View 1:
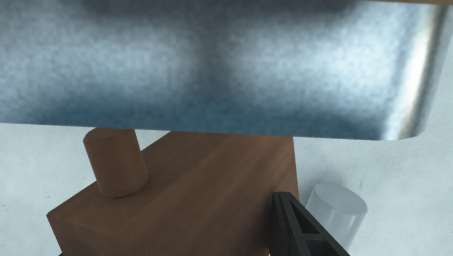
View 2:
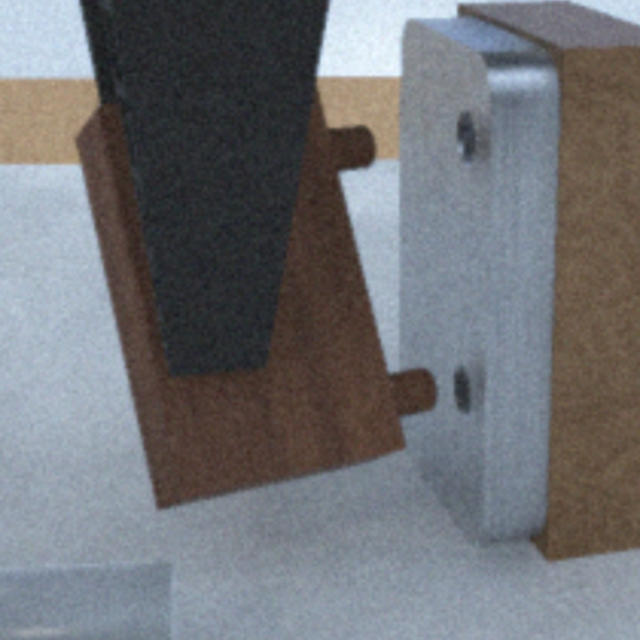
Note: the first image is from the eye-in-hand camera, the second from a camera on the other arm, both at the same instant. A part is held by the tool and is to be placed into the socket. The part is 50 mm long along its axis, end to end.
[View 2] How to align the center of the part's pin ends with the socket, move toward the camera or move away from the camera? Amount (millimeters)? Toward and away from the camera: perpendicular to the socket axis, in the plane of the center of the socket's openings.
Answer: Toward, 16.7 mm
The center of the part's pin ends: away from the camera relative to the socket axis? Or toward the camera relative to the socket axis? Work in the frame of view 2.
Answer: Away
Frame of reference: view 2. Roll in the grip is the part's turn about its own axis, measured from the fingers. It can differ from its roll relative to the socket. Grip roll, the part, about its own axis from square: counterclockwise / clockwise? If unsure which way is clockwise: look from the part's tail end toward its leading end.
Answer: Counterclockwise
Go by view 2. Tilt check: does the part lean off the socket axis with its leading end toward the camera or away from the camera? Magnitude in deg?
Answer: Away, 11 degrees
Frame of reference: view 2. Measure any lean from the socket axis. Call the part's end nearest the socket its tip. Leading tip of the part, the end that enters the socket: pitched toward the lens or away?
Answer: Away
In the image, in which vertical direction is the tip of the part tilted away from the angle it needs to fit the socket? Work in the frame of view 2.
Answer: Up
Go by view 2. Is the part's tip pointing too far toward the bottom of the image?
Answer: No
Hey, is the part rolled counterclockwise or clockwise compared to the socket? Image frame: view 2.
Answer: Counterclockwise
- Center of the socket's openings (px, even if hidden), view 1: [274, 58]
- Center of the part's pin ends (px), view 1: [190, 85]
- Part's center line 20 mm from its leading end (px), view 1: [207, 169]
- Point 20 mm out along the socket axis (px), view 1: [264, 152]
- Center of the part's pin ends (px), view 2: [397, 265]
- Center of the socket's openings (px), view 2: [464, 267]
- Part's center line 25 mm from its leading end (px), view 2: [269, 286]
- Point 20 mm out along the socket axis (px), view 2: [350, 277]
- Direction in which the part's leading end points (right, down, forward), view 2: [0.86, -0.14, 0.49]
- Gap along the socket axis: 7.2 mm
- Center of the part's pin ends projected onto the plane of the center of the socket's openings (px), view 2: [435, 262]
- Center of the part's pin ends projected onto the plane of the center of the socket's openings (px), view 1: [190, 51]
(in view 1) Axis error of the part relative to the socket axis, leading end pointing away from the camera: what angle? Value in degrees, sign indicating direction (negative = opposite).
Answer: -1
